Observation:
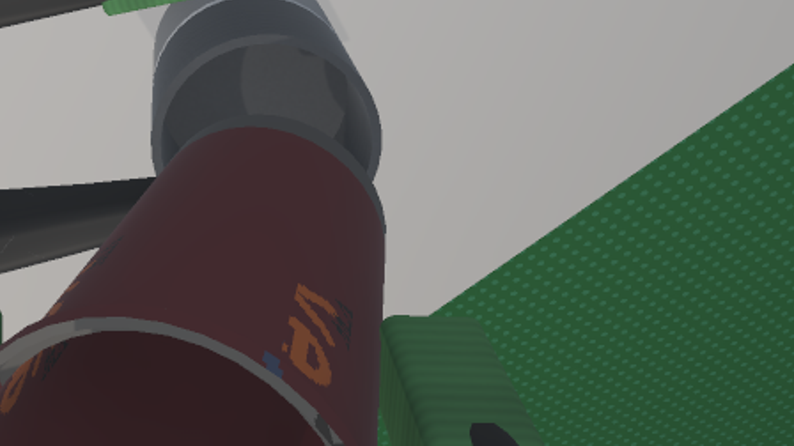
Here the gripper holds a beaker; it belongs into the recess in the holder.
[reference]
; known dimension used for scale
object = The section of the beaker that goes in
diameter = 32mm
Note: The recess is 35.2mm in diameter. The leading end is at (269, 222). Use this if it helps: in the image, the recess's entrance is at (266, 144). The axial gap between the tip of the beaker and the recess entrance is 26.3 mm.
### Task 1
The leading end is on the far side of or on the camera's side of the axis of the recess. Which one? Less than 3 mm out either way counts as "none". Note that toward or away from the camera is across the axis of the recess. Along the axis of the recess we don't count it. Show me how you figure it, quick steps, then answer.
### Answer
Leading end at (269, 222), recess at (266, 144)
Gap along the axis ≈ 26.3 mm
Pushed straight in, it lands at (252, 144)
Its miss has a component of 3.1 px towards the camera
Scale that way ≈ 5.61 px/mm
Offset = 3.1 / 5.61 = 0.6 mm
Answer: none
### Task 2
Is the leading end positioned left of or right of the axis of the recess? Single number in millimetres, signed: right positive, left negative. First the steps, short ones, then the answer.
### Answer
Leading end at (269, 222), recess at (266, 144)
Gap along the axis ≈ 26.3 mm
Pushed straight in, it lands at (252, 144)
Its miss has a component of 13.7 px left
Scale that way ≈ 6.03 px/mm
Offset = 13.7 / 6.03 = 2.3 mm
Answer: -2.3
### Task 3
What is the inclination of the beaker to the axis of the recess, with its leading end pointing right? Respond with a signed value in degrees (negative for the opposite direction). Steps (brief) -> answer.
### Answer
Leading end at (269, 222)
30 mm back along its center line: (220, 349)
If it were straight, that would be at (298, 357)
The difference has a component of 74.0 px left
At about 9.07 px/mm, that's 74.0 / 9.07 = 8.2 mm
Its back end leans asin(8.2 / 30) = 16° that way, so its leading end points right
Answer: +16
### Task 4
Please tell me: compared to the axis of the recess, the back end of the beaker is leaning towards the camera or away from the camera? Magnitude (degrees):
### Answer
Towards, 4°
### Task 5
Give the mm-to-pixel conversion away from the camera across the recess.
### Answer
5.6
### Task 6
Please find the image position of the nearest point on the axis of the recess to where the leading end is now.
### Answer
(285, 222)
